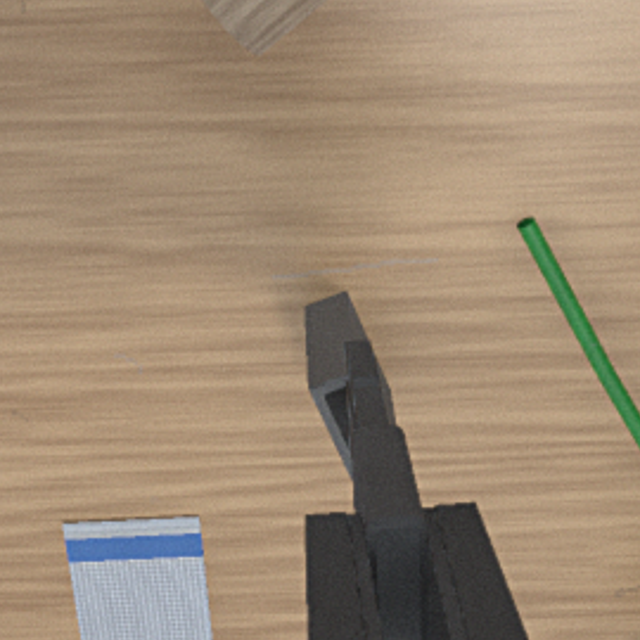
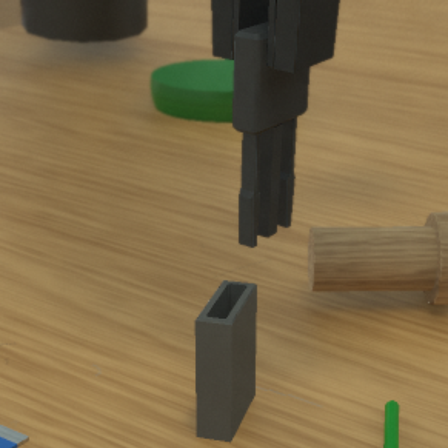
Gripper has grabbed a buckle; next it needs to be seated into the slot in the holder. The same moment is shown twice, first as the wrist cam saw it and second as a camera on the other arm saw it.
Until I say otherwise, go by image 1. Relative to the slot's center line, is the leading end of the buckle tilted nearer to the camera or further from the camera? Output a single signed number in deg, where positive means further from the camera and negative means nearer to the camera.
-1.3
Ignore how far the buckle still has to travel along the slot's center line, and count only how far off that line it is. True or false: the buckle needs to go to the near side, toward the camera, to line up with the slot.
False
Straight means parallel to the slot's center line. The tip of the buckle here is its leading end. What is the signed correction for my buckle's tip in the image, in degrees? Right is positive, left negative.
2.2°
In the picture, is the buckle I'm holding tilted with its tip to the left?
Yes
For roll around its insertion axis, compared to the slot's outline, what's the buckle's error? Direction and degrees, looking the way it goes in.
Clockwise 19.5°
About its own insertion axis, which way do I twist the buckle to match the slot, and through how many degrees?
Counterclockwise, through 19.5 degrees.
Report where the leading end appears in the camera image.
(358,388)
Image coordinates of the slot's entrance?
(357,436)
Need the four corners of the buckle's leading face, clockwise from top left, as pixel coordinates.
(343,341), (370,339), (373,433), (347,435)
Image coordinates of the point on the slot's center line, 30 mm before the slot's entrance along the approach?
(369,542)
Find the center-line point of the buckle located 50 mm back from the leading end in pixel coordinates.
(398,597)
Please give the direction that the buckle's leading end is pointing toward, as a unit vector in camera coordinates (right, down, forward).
[-0.03, -0.43, 0.90]
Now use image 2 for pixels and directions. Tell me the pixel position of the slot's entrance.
(227,300)
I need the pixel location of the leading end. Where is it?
(265,234)
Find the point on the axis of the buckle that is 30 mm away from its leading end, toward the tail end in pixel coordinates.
(270,114)
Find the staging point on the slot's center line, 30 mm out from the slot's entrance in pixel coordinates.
(227,179)
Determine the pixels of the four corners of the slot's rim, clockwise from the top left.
(228,283), (247,285), (225,319), (205,316)
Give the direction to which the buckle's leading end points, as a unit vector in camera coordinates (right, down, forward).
[-0.03, 0.86, 0.51]
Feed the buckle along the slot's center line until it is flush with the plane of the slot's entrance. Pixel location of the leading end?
(264,278)
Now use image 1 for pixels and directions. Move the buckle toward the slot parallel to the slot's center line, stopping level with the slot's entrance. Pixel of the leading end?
(354,353)
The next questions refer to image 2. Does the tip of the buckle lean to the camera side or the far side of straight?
It leans to the far side, by 2.2°.
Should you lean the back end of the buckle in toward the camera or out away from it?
away
